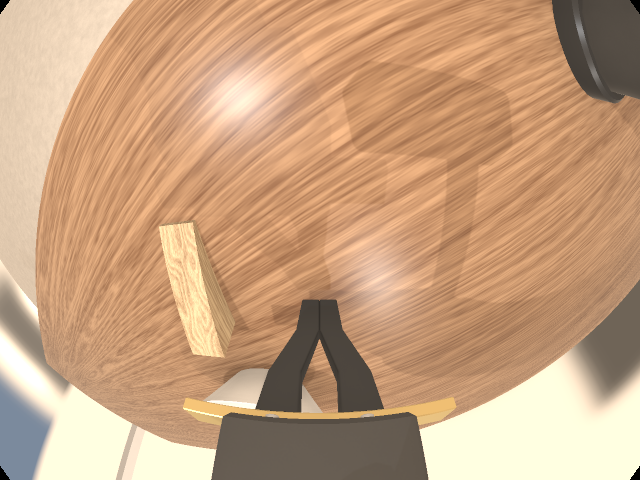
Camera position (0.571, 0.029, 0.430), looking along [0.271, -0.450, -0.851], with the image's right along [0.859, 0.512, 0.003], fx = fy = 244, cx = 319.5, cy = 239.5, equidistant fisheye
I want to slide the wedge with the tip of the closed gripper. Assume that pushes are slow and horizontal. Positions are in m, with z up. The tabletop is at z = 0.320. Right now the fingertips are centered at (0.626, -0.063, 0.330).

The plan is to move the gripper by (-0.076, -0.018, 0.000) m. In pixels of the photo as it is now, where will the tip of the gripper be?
(192, 272)

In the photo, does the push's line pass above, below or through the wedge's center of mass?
Above it

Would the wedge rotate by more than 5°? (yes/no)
yes

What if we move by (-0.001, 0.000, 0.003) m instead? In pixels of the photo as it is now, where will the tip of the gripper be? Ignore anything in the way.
(317, 308)
